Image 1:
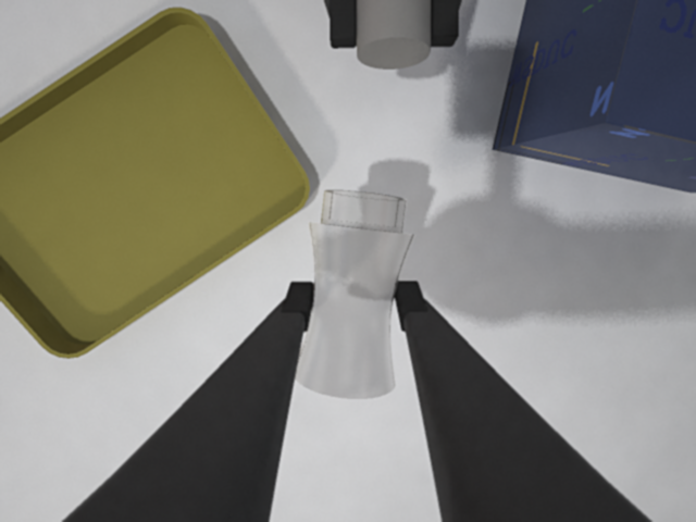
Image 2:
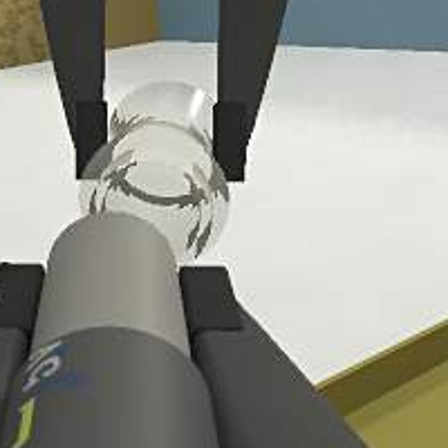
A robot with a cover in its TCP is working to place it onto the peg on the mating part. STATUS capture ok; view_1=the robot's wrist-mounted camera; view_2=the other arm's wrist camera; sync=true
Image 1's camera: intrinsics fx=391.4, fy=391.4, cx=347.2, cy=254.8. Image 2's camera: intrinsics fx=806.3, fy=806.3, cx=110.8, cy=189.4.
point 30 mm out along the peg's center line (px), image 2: (112, 213)
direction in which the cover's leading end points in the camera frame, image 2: [-0.13, 0.34, -0.93]
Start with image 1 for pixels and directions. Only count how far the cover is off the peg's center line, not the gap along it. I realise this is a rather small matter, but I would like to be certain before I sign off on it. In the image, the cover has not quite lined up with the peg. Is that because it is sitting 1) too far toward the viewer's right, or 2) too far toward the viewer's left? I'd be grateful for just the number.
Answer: 2
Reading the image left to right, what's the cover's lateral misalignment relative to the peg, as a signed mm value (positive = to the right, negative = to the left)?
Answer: -10 mm
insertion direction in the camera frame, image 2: [-0.01, 0.35, -0.94]
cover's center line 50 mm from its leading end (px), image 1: (350, 321)
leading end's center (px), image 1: (365, 195)
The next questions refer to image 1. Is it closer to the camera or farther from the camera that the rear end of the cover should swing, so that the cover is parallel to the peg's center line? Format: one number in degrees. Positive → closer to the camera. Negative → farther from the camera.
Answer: 0
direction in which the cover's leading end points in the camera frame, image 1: [0.12, -0.99, -0.08]
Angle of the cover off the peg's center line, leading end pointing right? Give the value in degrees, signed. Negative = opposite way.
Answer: 7
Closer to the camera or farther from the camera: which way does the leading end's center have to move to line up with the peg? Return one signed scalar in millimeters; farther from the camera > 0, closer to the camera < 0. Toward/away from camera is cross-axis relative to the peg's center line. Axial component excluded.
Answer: -9
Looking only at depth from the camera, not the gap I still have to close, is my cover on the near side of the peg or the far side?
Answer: It's on the far side.
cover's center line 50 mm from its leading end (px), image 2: (162, 160)
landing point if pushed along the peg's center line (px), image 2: (158, 312)
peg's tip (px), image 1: (393, 54)
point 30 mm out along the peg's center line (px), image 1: (392, 141)
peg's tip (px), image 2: (111, 271)
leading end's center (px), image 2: (149, 219)
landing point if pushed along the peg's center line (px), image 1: (365, 65)
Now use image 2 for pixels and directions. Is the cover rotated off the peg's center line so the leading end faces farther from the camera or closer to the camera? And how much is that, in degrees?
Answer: closer, 1°
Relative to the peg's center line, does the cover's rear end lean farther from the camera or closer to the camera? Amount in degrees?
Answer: farther, 1°
